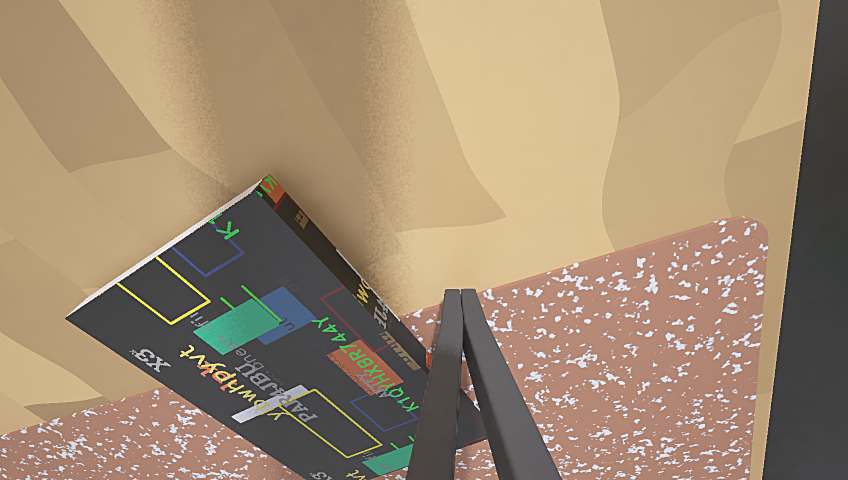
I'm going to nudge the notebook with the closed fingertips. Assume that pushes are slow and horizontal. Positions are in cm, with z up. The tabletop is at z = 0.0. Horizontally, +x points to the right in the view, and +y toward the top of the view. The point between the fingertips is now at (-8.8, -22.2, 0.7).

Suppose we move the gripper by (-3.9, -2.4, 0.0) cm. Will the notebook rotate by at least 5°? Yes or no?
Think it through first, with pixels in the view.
The push goes from (459, 304) to (357, 350).
In the view, it goes mostly left.
The center of mass is at (305, 373).
The push's line passes through the center of mass.
Pushing left, through the center of mass, slides it with almost no turn.
Answer: No
